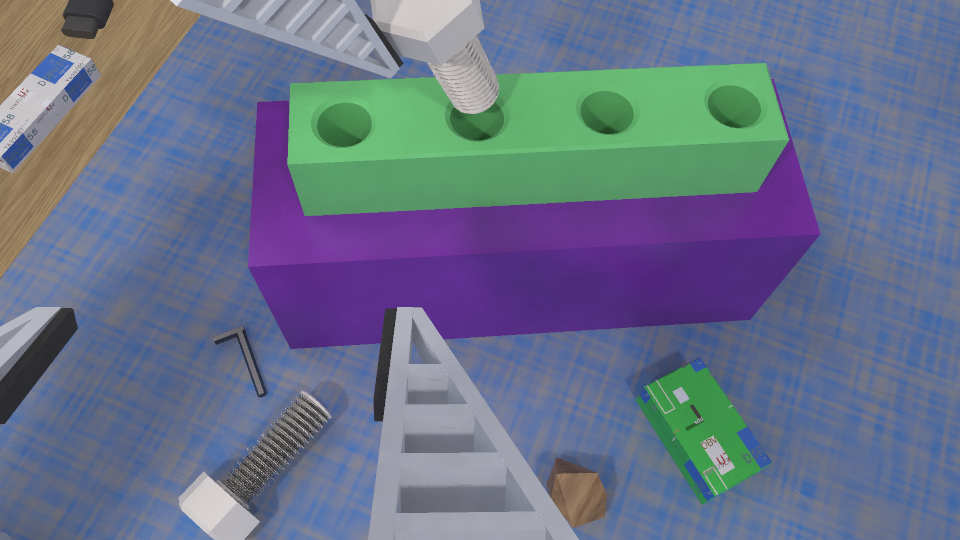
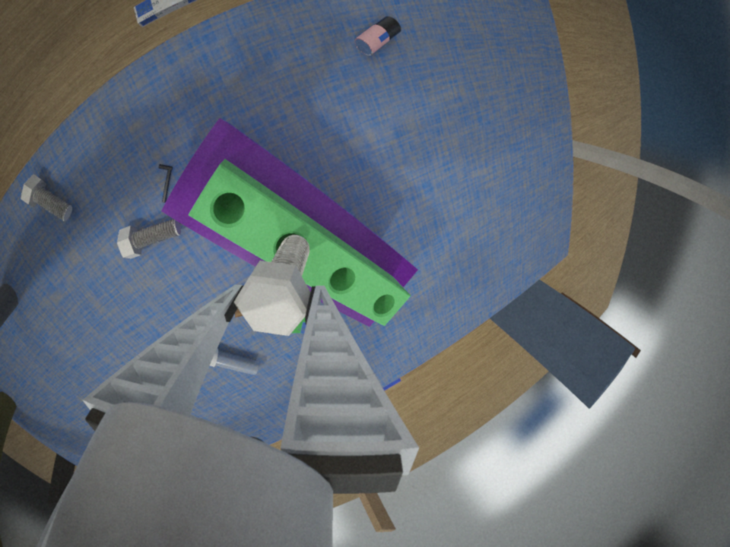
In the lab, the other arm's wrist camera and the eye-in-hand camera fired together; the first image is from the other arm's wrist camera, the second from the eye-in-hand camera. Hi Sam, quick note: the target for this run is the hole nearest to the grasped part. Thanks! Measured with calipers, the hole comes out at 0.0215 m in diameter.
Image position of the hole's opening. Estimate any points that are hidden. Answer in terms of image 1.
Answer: (477, 115)

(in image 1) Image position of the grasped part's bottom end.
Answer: (475, 91)

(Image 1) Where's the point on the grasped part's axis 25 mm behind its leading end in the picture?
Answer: (458, 61)

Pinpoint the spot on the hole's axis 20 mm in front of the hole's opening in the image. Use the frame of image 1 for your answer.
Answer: (478, 81)

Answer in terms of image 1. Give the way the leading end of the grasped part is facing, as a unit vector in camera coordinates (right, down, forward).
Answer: [0.23, 0.22, 0.95]

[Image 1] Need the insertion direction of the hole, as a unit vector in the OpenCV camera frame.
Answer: [-0.03, 0.45, 0.89]

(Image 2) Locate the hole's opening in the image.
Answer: (290, 248)

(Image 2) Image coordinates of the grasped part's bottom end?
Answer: (295, 248)

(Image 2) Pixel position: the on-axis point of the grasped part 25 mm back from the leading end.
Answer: (288, 264)

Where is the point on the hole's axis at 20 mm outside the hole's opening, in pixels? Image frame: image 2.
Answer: (295, 260)

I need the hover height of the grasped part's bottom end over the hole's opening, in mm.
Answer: 9

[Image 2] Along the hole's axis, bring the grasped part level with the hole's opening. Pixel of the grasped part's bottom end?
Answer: (293, 243)

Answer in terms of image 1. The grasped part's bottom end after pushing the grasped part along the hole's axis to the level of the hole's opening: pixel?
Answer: (474, 106)

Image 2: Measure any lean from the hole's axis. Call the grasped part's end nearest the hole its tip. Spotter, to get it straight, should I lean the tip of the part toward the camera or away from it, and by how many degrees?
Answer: Toward the camera, 7°

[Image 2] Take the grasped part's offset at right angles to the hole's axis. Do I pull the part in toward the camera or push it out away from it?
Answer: Push it out away from the camera, 3 mm.

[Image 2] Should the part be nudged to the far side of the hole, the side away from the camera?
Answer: Yes

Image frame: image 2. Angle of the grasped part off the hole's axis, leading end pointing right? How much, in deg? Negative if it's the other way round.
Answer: 19
